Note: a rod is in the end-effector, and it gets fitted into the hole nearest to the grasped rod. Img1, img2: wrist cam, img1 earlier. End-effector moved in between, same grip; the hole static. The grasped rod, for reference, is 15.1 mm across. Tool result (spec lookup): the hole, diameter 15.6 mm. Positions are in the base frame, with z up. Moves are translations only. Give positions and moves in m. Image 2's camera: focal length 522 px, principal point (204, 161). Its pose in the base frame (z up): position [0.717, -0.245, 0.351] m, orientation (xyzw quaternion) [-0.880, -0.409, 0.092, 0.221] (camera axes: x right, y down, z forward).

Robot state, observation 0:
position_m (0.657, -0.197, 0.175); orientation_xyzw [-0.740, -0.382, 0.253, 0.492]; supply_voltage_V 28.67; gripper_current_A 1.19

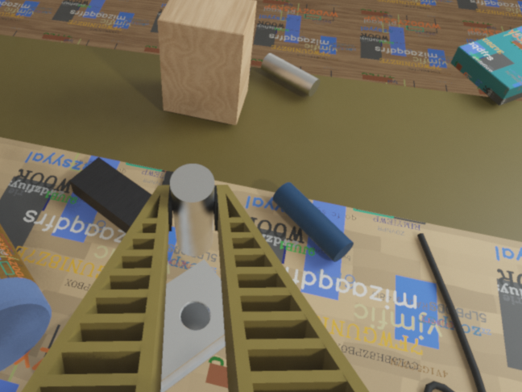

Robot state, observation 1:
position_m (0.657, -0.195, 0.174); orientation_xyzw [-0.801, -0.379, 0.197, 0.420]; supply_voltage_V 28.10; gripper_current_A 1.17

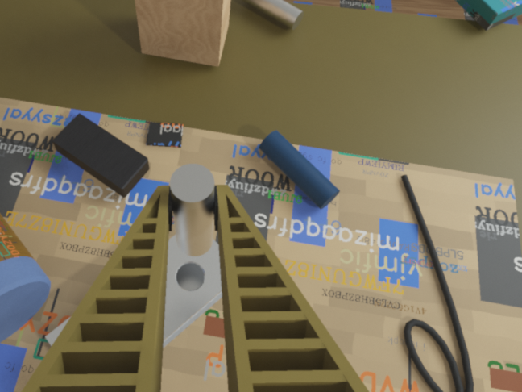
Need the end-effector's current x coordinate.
0.657
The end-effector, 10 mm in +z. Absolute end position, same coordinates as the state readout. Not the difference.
(0.657, -0.195, 0.184)
